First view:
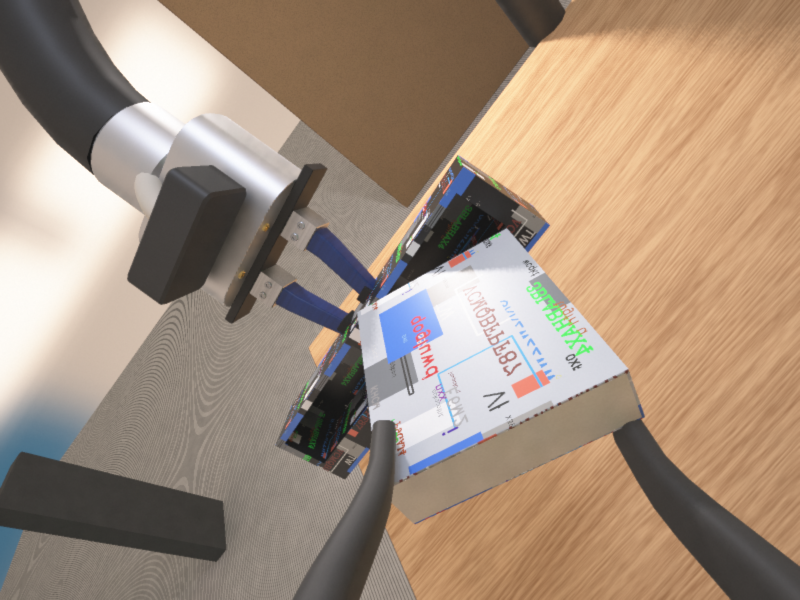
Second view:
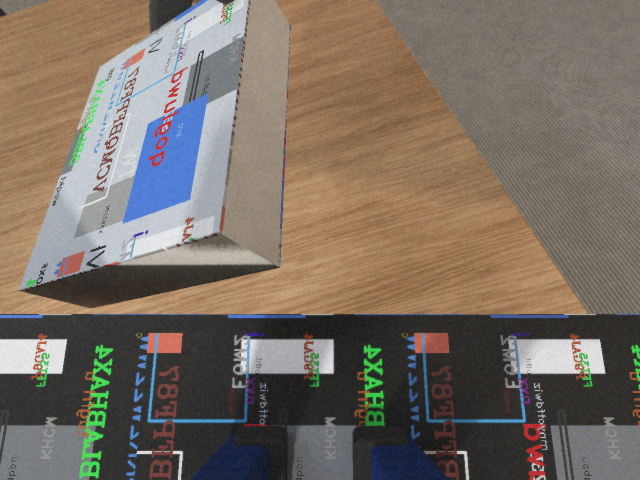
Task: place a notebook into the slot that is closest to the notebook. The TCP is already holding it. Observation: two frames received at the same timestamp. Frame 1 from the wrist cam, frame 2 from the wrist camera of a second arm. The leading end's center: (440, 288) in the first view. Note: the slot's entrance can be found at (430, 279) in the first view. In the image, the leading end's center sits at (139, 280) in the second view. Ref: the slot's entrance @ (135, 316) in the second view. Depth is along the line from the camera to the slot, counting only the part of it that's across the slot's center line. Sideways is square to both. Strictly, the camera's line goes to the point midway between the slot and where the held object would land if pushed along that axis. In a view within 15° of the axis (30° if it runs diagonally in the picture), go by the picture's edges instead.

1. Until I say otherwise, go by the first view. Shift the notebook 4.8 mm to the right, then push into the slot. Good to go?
No. That move goes the wrong way. Tilt the notebook's back end 10.6° to the left and 7.6° nearer to the camera, pivoting on its leading end. Twist it 28.4° anticlockwise, as seen from its back end. Shift the notebook 4.8 mm to the left. Then push it straight in.

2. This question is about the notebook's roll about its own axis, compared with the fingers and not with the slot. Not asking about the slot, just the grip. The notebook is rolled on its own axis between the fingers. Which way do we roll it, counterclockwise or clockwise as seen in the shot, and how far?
Clockwise, 26.6°

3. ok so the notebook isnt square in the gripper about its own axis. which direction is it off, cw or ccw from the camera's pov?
ccw
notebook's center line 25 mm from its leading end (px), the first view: (453, 317)
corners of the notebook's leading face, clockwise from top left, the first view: (357, 311), (506, 228), (524, 266), (381, 343)
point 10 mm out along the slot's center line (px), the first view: (430, 287)
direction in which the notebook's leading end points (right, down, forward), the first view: [-0.15, -0.53, 0.84]
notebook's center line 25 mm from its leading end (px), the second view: (155, 205)
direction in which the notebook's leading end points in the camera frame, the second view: [0.01, 0.90, -0.44]
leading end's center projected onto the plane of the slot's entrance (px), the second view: (135, 316)
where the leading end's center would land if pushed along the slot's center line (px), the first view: (440, 280)
